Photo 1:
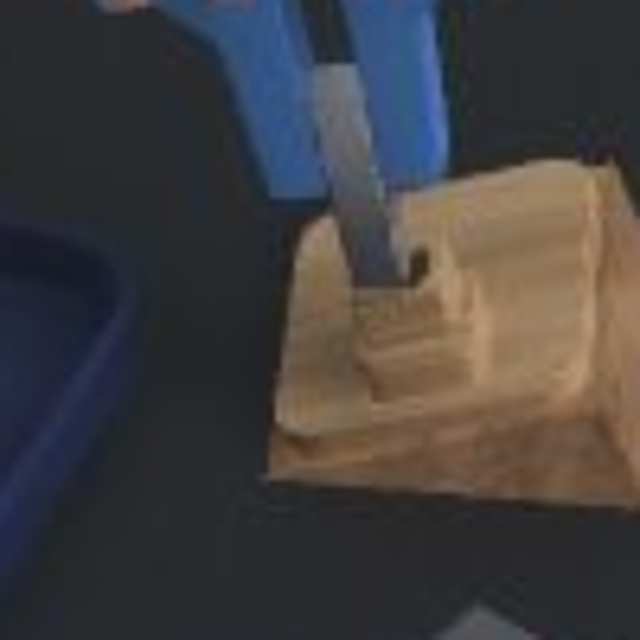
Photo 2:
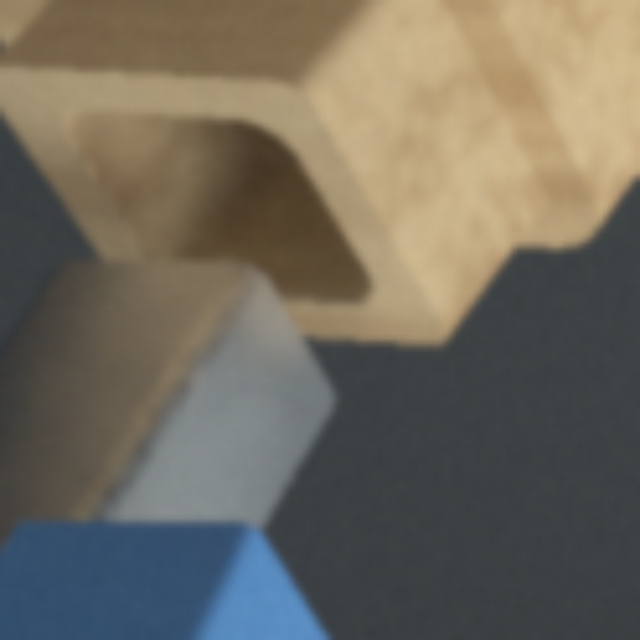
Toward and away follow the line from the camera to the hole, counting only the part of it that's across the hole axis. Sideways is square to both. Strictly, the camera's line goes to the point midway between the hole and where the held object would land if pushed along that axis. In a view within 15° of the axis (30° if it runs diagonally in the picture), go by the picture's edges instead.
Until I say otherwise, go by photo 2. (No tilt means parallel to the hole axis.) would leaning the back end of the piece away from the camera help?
yes

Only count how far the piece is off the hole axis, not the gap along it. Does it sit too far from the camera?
Yes.

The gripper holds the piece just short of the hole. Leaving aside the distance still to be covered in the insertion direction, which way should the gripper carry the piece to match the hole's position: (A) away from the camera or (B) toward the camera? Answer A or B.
B

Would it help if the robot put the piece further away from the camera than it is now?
No

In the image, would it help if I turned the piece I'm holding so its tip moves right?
Yes

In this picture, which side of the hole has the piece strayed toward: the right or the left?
It has strayed toward the right.

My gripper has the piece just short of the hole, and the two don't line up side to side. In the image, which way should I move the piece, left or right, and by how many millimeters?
Left, 2.1 mm
